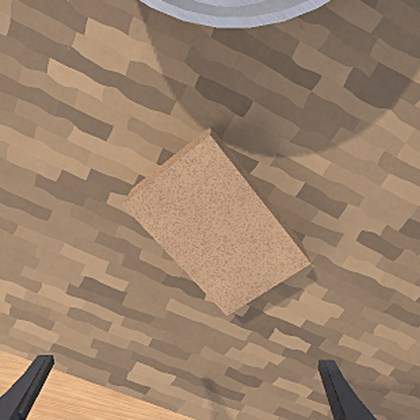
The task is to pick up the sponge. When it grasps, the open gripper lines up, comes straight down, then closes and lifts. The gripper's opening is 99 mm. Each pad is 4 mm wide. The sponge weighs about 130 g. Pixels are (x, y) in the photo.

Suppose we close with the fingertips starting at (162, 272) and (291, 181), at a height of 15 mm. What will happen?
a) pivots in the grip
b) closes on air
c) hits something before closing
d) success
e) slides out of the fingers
d
